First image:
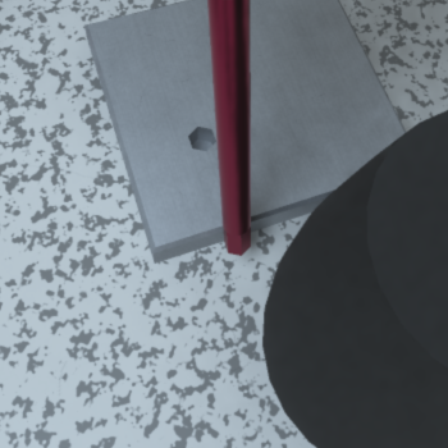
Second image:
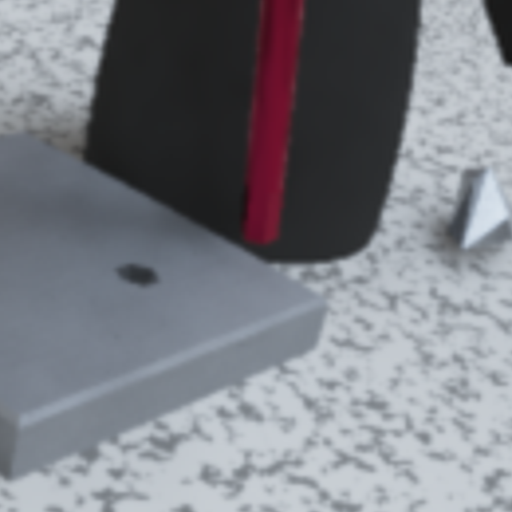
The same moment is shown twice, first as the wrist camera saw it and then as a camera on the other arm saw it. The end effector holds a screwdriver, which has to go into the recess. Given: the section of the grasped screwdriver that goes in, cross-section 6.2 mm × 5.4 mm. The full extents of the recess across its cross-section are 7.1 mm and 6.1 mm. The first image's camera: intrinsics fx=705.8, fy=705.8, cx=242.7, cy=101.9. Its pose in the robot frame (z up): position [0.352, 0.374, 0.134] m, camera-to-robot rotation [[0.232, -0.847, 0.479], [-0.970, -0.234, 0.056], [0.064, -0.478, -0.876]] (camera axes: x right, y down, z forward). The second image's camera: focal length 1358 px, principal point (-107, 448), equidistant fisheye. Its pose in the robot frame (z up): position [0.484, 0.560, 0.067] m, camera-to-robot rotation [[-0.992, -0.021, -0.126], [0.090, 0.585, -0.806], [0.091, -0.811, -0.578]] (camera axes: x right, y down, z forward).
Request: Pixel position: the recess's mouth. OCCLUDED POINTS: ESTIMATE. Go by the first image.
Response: (202, 138)
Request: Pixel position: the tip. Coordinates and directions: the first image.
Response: (237, 244)
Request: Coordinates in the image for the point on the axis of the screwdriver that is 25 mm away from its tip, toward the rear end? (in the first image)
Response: (235, 184)
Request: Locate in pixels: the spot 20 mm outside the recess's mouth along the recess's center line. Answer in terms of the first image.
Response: (203, 99)
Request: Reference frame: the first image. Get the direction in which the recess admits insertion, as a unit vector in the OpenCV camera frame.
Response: [-0.06, 0.48, 0.88]
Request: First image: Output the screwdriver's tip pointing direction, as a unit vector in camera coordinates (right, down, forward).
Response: [0.01, 0.63, 0.78]
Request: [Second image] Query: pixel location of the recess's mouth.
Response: (137, 274)
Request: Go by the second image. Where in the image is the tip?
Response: (257, 235)
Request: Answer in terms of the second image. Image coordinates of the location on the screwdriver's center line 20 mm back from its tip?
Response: (270, 126)
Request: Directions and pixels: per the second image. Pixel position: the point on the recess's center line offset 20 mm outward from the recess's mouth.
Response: (162, 149)
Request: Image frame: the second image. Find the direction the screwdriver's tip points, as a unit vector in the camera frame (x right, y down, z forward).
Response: [0.06, 0.73, 0.68]
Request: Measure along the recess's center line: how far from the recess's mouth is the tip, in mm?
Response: 0.7 mm
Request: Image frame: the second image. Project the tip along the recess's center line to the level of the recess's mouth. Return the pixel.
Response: (256, 239)
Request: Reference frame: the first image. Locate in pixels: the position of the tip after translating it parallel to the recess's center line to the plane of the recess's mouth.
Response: (237, 245)
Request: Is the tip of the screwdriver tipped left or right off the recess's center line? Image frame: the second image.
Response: Right
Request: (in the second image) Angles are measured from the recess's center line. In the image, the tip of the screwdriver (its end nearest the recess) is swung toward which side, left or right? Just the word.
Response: right
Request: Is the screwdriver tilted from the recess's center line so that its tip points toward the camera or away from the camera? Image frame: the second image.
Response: Away
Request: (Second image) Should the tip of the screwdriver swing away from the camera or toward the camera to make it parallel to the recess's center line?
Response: Toward
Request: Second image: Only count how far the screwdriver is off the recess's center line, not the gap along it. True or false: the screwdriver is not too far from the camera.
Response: False
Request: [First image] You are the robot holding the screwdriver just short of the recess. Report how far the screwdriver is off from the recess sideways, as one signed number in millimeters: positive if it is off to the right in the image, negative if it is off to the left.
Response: +10.5 mm
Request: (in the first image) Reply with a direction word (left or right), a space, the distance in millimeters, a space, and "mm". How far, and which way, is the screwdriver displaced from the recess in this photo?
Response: right 10.5 mm
